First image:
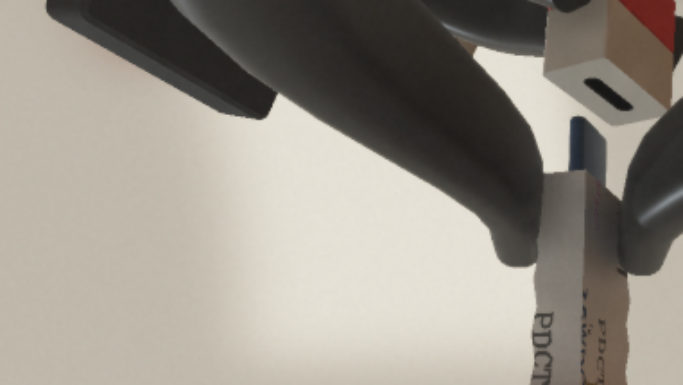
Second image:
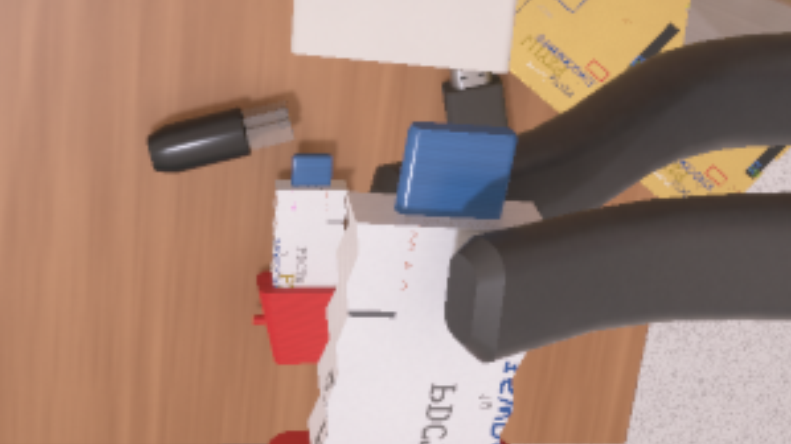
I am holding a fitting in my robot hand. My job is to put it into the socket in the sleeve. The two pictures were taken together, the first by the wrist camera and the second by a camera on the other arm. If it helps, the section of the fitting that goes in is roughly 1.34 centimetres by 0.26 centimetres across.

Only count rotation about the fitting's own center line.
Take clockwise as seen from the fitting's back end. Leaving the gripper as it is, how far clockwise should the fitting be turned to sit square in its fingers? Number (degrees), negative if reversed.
21.0
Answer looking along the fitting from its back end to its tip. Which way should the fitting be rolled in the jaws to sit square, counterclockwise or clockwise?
clockwise
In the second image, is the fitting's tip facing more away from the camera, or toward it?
toward
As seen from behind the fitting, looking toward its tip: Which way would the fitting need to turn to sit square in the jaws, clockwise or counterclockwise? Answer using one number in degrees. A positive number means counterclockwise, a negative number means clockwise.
-21.0
